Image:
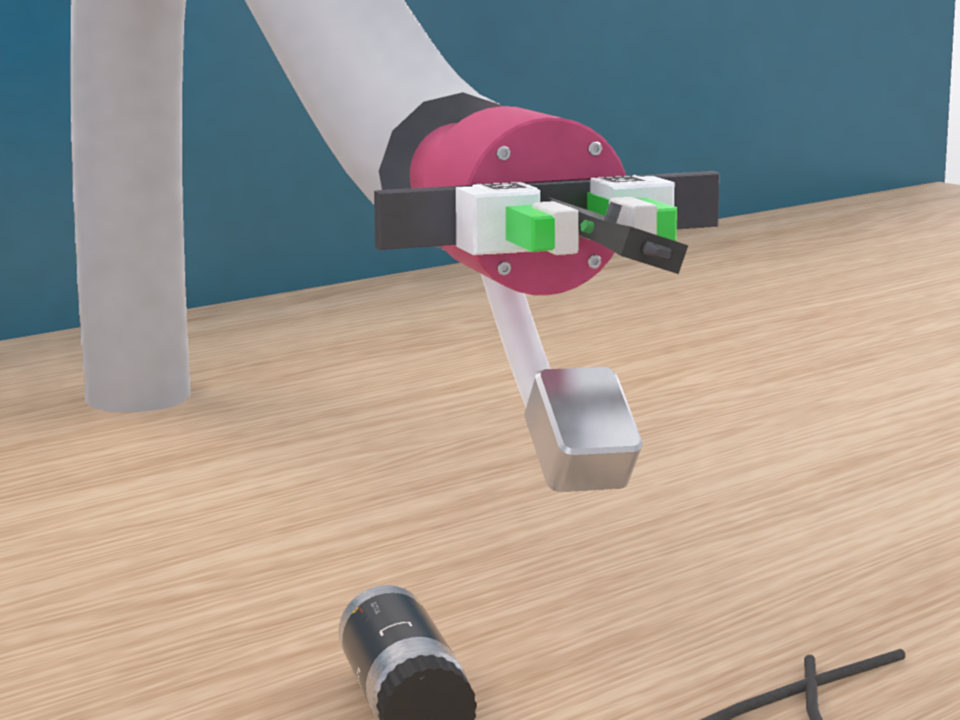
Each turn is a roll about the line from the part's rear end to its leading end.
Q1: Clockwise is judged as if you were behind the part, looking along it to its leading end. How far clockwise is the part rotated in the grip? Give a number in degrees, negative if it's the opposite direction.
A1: -20.0
